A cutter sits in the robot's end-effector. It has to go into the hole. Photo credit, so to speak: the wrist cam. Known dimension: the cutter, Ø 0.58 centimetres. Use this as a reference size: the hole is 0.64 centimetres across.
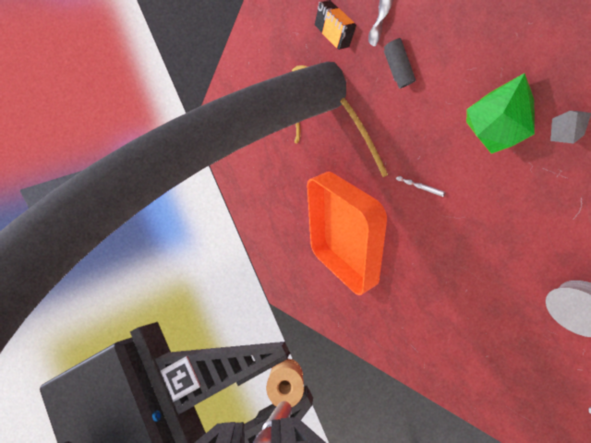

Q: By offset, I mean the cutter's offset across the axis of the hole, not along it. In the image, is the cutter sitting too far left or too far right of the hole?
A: Right
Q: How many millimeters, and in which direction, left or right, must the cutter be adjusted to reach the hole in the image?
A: 1.1 mm, left
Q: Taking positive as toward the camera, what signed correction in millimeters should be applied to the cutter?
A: -1.5 mm
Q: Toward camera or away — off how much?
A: 1.5 mm toward the camera.
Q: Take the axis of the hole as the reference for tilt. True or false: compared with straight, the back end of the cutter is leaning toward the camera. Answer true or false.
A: true
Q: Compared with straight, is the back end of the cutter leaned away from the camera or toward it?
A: Toward the camera
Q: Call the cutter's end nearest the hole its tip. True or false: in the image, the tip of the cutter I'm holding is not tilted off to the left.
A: True
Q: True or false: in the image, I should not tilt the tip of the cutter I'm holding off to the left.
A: False
